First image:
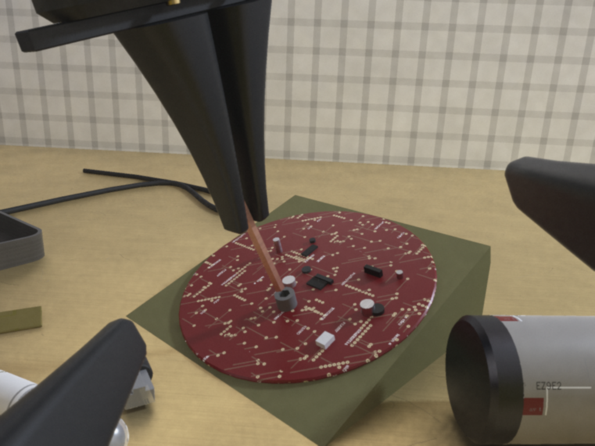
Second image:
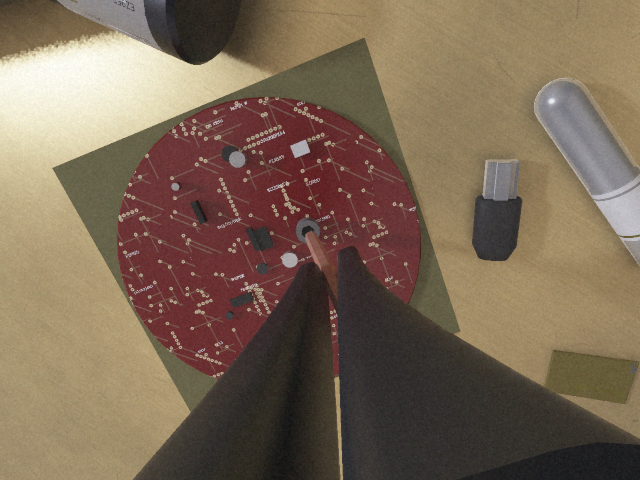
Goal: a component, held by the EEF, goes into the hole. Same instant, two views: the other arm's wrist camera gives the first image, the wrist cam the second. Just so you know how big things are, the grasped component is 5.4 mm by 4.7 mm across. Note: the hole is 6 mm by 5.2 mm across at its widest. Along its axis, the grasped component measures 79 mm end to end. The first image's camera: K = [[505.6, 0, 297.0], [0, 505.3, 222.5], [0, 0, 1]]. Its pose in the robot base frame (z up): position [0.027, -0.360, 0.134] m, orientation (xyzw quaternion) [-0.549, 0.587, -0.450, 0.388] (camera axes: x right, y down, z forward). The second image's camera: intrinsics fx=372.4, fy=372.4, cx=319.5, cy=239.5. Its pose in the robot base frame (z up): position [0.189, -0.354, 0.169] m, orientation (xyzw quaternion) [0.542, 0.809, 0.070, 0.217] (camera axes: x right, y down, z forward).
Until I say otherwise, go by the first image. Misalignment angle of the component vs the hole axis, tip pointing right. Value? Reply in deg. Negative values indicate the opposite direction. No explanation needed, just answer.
8

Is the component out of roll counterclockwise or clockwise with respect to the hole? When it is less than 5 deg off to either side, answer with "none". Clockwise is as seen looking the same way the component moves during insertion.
none

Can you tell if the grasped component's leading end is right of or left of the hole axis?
Left

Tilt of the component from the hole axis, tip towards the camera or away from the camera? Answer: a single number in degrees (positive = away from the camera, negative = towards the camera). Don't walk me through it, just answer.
-2

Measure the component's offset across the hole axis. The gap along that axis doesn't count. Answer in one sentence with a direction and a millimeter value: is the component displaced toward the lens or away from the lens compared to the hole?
It is displaced 1 mm away from the lens.

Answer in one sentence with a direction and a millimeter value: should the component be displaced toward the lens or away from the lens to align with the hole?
It should be displaced 1 mm toward the lens.
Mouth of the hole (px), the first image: (284, 293)
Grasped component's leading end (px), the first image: (280, 289)
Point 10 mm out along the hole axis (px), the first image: (280, 277)
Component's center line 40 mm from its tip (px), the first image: (249, 224)
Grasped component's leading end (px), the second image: (310, 236)
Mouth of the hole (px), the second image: (308, 232)
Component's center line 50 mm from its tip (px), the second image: (335, 286)
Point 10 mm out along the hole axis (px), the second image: (308, 237)
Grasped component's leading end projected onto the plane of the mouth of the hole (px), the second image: (310, 234)
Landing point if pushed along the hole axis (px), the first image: (281, 293)

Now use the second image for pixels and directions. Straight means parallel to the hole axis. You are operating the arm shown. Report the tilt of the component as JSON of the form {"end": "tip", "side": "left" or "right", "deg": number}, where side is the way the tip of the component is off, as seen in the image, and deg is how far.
{"end": "tip", "side": "left", "deg": 7}
